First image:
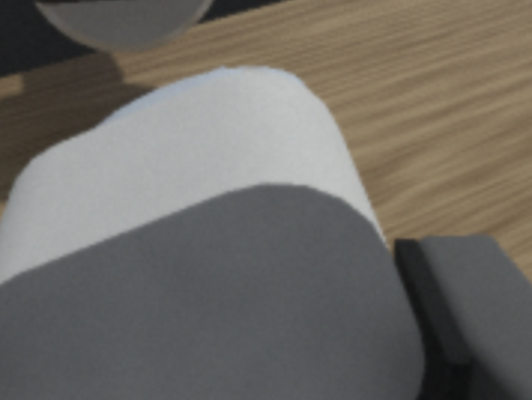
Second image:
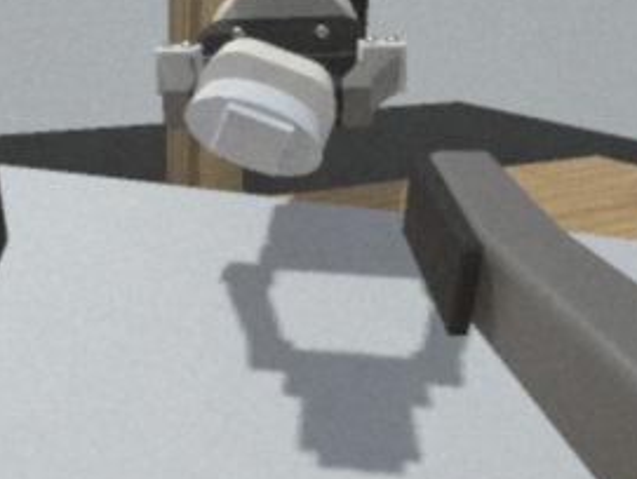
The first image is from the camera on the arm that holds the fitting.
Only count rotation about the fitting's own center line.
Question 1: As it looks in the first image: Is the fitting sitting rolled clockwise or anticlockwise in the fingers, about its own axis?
anticlockwise
